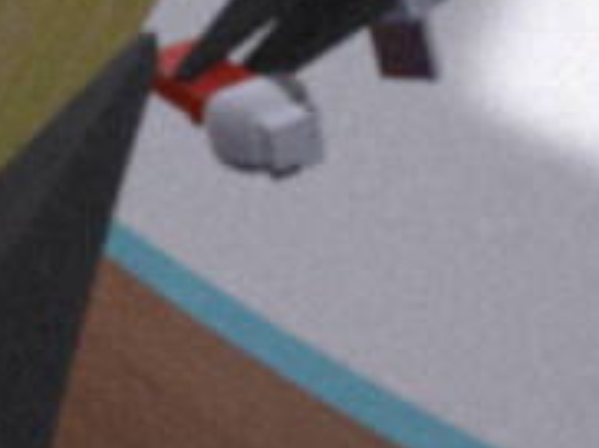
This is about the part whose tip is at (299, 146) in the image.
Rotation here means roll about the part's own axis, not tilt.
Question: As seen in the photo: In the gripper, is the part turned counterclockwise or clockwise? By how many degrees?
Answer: 10° clockwise
